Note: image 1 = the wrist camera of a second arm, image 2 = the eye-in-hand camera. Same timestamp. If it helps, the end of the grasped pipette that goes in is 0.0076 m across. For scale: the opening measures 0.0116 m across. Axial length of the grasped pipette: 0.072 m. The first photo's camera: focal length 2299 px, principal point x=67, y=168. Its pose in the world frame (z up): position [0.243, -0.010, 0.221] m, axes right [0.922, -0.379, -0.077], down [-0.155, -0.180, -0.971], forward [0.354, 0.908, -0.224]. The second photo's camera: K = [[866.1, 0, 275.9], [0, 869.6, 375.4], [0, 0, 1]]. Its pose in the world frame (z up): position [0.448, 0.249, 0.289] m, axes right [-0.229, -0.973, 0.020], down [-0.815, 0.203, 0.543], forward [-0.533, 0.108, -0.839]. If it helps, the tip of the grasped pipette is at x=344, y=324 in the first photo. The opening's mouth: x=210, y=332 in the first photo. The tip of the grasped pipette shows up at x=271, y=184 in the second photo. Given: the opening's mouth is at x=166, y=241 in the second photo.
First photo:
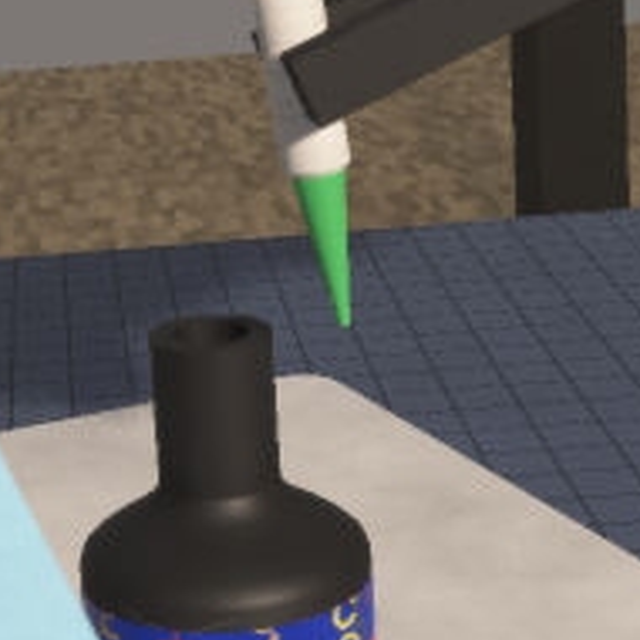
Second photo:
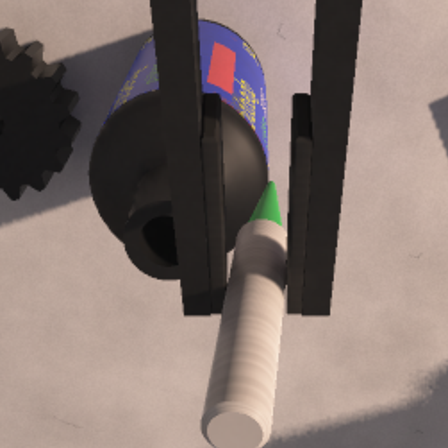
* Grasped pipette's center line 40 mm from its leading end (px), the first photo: x=294, y=42
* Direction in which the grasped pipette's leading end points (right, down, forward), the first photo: [0.19, 0.97, 0.16]
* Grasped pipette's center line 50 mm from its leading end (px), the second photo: x=249, y=333
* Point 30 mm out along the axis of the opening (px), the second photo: x=152, y=310
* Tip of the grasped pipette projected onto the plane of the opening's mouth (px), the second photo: x=271, y=174
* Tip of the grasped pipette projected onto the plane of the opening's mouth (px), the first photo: x=346, y=364
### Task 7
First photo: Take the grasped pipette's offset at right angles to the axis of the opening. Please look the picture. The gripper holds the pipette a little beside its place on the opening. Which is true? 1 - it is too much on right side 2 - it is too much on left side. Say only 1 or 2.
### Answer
1
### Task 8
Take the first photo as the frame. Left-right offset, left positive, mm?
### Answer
-19.2 mm
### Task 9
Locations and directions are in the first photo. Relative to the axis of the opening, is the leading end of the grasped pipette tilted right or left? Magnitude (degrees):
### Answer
Right, 7 degrees
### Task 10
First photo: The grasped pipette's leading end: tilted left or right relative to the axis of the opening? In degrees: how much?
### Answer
Right, 7 degrees
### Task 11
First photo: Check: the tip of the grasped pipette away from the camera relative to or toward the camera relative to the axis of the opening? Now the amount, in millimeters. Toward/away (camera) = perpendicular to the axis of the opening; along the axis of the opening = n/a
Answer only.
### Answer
Toward, 18.2 mm
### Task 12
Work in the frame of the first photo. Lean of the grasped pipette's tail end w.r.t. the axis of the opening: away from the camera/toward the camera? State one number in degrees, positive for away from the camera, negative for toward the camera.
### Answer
3
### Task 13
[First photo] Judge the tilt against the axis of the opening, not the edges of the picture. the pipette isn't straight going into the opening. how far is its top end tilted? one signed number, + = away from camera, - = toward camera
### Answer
+3°
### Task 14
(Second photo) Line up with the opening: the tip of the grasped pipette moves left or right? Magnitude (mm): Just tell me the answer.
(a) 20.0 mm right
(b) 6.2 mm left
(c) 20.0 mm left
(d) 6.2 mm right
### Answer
c
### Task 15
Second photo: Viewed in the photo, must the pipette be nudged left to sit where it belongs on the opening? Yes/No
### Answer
Yes
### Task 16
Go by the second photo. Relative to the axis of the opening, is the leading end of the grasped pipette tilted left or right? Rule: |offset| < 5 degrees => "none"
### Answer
none
